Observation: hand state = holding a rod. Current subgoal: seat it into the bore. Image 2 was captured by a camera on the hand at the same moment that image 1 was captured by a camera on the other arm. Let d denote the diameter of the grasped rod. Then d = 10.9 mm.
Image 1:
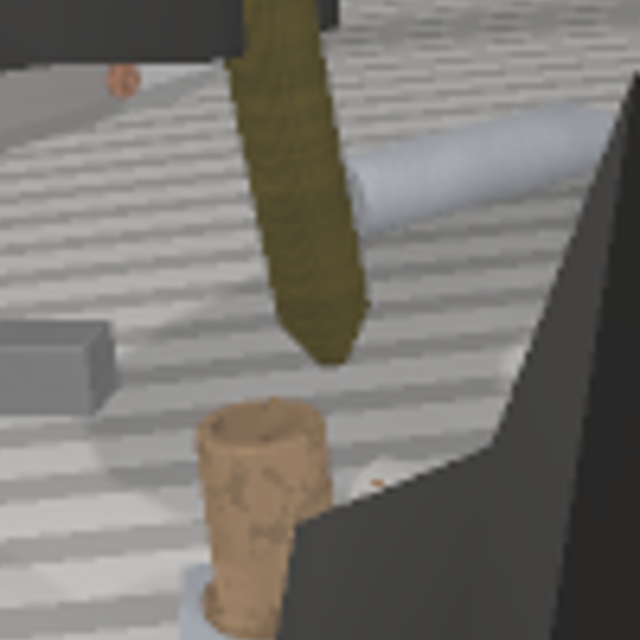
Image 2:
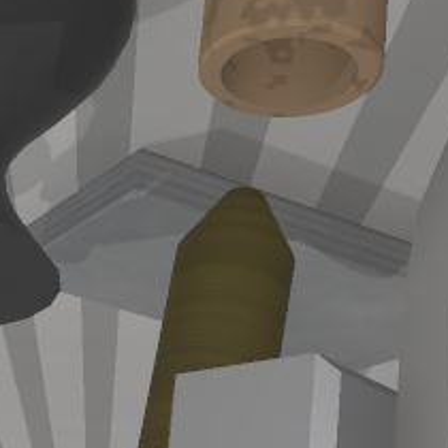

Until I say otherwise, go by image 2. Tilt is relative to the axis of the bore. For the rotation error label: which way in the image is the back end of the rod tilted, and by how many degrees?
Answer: Left, 4°

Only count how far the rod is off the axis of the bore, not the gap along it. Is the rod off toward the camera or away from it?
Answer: away

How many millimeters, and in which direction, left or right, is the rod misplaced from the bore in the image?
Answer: 2.9 mm, left

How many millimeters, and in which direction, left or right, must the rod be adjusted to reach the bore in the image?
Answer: 2.9 mm, right

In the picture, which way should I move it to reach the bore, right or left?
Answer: right

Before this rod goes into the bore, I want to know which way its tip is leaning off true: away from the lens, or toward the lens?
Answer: Away from the lens
